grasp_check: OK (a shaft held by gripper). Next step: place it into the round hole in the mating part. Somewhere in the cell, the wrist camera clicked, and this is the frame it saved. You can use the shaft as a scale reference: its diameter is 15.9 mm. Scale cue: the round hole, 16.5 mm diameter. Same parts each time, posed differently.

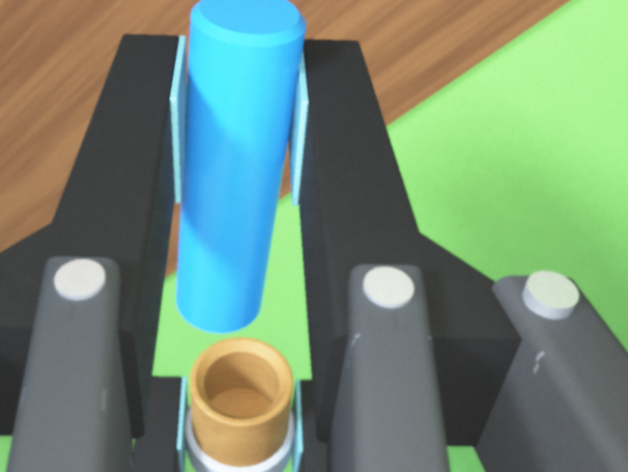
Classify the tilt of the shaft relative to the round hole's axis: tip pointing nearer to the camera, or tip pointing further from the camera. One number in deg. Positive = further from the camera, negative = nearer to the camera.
-1

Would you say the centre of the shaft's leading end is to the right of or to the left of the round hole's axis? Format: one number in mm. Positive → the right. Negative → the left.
-5.0

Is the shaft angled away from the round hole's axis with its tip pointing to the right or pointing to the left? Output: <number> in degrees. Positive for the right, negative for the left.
-4

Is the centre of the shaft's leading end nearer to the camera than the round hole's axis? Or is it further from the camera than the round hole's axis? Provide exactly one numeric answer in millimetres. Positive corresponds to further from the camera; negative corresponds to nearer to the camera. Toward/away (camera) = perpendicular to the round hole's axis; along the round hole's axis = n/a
-4.2

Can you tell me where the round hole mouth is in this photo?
(241, 377)

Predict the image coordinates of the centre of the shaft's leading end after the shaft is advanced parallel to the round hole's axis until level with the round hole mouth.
(218, 394)

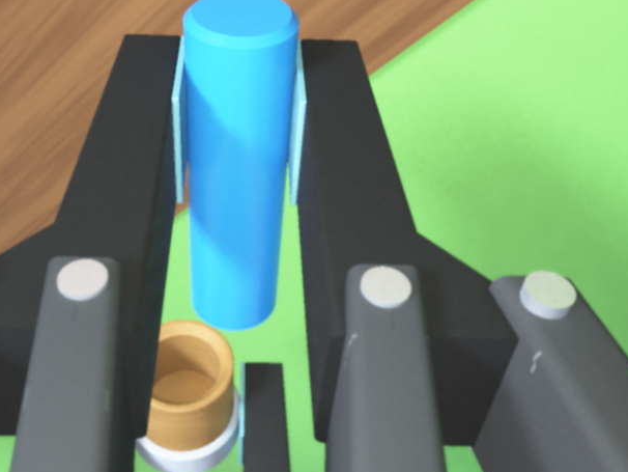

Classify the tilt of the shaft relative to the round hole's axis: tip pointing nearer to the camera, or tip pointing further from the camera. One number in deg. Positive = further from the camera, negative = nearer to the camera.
-3

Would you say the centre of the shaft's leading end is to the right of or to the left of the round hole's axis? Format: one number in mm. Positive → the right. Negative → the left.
10.9

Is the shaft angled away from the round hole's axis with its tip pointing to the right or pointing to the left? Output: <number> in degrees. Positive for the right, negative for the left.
-1

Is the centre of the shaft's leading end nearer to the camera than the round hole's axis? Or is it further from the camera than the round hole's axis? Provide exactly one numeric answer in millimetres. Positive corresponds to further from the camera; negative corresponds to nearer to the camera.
-2.8

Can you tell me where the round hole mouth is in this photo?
(181, 362)

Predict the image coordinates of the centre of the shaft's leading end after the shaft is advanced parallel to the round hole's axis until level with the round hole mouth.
(233, 371)

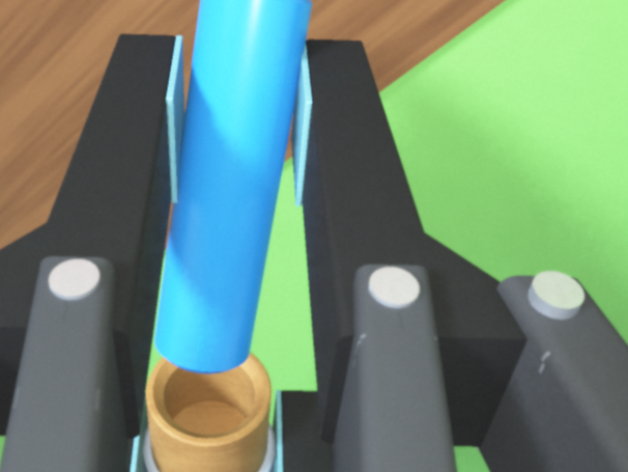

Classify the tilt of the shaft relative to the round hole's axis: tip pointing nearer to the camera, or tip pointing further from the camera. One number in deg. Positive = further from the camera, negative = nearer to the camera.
-20

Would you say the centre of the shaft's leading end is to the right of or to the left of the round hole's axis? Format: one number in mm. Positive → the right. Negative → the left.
-1.2

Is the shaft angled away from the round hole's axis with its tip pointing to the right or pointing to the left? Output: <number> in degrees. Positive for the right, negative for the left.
-8

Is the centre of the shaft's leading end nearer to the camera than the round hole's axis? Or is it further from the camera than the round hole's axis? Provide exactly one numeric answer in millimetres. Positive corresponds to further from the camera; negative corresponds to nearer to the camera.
-1.8

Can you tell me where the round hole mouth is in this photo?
(209, 387)

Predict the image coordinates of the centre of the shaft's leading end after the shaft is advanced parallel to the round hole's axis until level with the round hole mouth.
(202, 396)

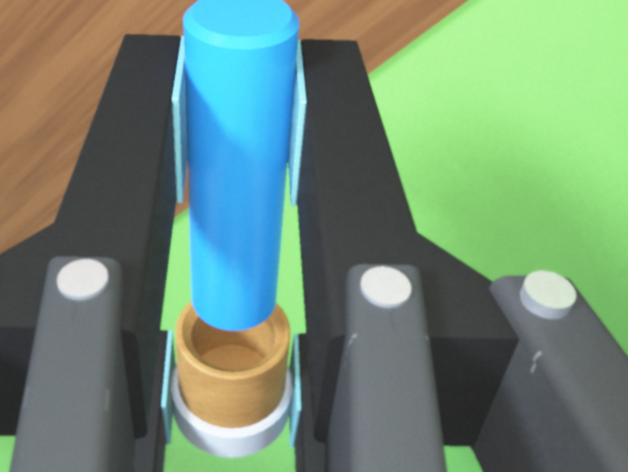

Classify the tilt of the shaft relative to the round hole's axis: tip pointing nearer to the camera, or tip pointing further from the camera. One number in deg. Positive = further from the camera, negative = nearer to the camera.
0

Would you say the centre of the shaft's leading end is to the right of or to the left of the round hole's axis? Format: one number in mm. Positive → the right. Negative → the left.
0.0

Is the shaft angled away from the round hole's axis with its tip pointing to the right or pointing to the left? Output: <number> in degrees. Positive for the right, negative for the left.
0

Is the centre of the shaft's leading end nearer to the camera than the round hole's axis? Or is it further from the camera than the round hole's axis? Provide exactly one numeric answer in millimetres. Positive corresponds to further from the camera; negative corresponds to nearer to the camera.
0.0

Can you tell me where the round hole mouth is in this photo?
(233, 328)

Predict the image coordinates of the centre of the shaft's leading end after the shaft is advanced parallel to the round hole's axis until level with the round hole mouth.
(233, 328)

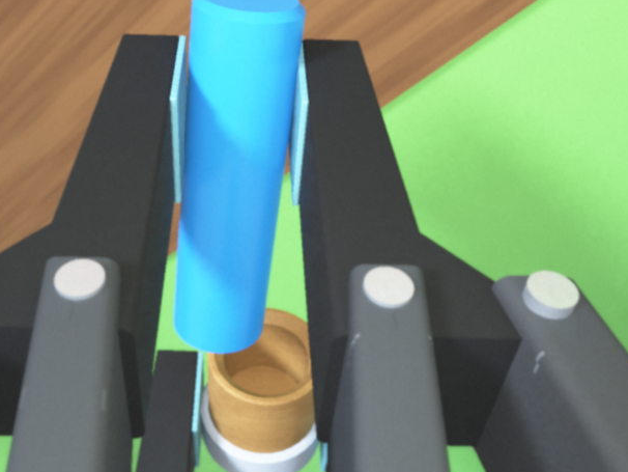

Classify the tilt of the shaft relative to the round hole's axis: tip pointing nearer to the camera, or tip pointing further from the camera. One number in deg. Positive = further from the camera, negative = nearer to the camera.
-10

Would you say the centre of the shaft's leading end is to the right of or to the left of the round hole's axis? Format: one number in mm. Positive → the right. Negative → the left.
-9.1

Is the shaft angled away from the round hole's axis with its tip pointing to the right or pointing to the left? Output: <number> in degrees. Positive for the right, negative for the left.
-3

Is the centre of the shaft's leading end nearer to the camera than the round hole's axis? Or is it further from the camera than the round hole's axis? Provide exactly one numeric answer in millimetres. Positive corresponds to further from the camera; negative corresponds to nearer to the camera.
-3.2

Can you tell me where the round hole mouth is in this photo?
(266, 352)

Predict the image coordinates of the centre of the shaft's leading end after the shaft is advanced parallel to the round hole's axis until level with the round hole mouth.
(218, 364)

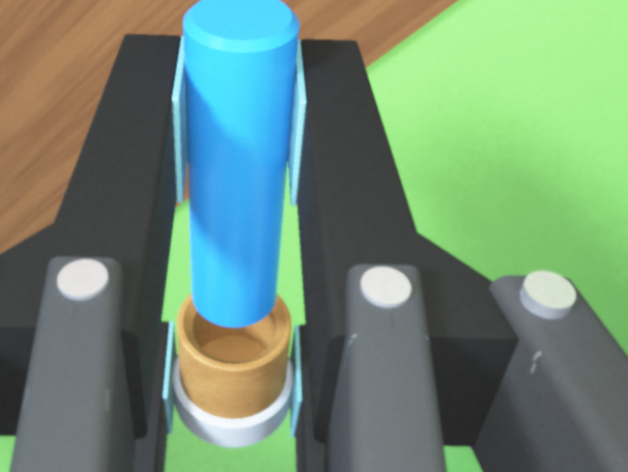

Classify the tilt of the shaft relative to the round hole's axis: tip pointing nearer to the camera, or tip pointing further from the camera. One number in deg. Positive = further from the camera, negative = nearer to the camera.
0

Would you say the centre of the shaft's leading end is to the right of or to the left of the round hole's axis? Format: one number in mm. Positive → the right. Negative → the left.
-0.2

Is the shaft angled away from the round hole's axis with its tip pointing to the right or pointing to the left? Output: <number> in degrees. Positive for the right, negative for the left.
0

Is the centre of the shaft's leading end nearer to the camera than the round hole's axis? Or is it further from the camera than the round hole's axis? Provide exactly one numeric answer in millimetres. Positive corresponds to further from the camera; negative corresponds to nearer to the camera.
-0.1

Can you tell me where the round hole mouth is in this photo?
(234, 320)

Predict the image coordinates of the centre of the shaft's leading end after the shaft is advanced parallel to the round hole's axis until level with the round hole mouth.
(233, 320)

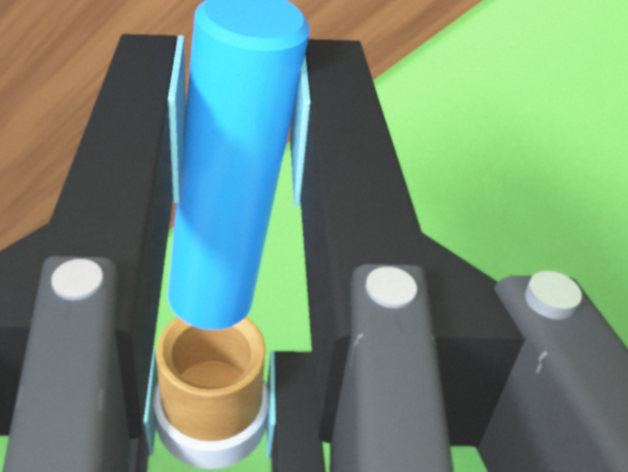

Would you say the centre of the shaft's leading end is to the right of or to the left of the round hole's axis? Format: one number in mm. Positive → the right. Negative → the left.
-0.2

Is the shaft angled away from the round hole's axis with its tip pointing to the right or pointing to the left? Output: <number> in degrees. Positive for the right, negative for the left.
-6

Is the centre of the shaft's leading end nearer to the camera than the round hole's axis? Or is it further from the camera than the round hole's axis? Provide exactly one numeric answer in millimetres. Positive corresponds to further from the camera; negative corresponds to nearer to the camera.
-2.7

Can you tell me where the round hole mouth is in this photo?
(211, 347)

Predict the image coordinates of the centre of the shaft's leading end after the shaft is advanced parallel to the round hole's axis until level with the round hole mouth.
(210, 358)

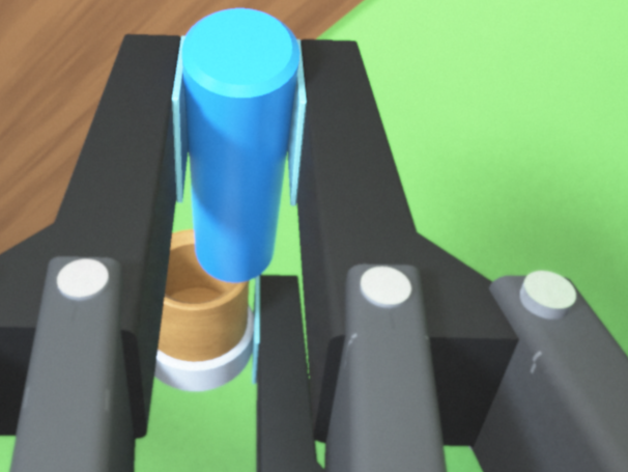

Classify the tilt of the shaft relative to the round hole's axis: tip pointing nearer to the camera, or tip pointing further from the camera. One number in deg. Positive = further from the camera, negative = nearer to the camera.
18

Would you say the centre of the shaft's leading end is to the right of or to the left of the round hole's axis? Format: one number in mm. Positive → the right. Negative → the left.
8.0

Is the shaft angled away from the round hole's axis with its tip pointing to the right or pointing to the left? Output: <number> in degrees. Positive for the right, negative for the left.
1

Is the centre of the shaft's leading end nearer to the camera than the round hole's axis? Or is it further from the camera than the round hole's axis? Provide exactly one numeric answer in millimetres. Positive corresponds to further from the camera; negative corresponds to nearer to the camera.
0.3

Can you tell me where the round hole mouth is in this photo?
(195, 265)

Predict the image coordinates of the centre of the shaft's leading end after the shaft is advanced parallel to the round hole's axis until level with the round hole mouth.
(234, 264)
